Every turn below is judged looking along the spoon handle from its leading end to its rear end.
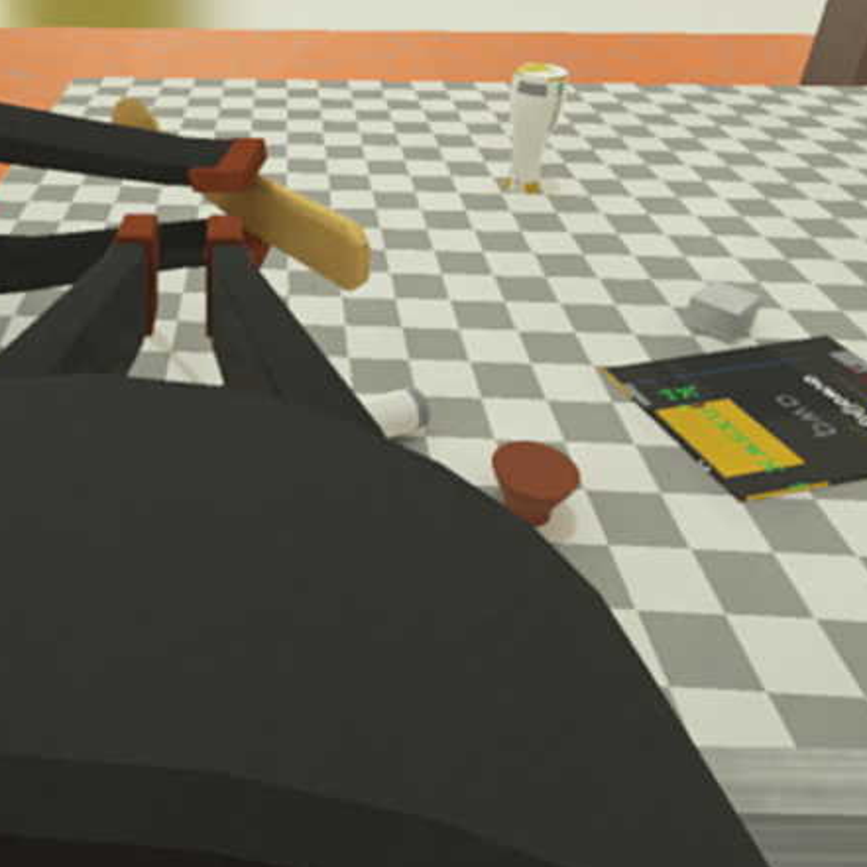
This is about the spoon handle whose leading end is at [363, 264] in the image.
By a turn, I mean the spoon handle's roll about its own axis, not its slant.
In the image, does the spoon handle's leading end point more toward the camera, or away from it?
Toward

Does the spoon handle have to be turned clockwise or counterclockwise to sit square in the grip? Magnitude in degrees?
Counterclockwise, 8.8°

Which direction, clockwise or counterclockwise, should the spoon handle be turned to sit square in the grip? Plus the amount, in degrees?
Counterclockwise, 8.8°
